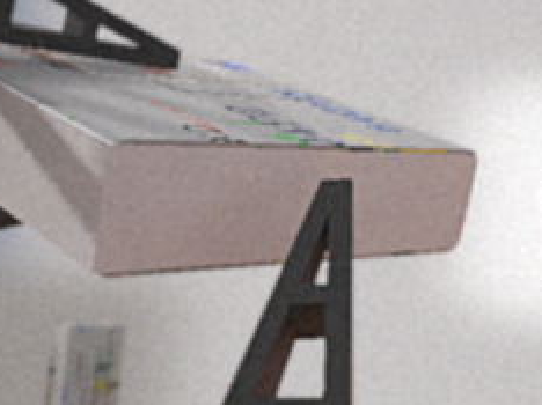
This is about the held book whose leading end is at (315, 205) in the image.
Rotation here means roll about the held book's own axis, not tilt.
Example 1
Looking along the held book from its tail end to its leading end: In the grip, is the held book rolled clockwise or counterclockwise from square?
Clockwise
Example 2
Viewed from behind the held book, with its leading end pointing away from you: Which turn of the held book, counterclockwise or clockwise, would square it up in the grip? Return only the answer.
Counterclockwise
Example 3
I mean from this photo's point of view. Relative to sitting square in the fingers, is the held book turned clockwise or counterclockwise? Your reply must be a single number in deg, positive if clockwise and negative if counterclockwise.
-4
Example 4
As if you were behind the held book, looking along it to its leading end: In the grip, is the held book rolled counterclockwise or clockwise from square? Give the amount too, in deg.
Clockwise, 4°
